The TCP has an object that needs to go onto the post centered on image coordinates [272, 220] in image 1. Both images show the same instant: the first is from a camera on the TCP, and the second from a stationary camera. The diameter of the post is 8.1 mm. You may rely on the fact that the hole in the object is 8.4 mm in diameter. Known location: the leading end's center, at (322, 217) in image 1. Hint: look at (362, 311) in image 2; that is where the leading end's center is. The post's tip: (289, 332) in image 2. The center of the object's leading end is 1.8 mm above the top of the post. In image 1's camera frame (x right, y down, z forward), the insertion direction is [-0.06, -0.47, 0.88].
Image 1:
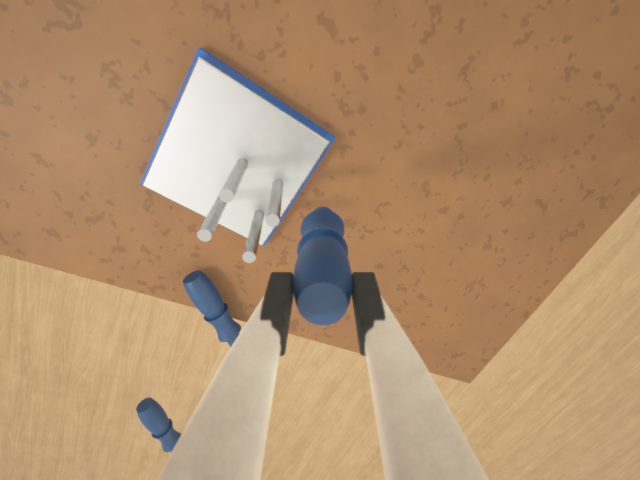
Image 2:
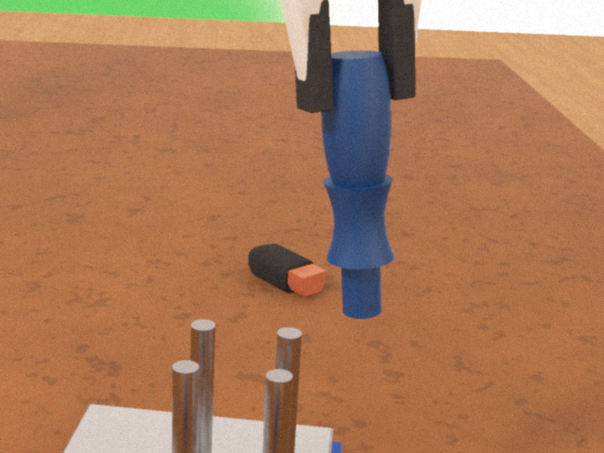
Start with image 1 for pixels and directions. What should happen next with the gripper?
Swing the object's rear end 4 deg right and 5 deg away from the camera, pivoting on its leading end. Shift the object 28.8 mm left and 3.0 mm away from the camera. Then push it straight on.
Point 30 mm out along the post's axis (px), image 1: (268, 246)
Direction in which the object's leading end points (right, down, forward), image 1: [0.00, -0.39, 0.92]
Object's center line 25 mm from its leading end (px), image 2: (360, 242)
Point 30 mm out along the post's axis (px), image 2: (294, 249)
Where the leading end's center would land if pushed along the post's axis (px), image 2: (361, 316)
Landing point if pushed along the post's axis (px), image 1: (322, 216)

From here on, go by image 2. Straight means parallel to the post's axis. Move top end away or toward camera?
toward

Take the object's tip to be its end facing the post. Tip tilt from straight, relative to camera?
3° toward the camera.
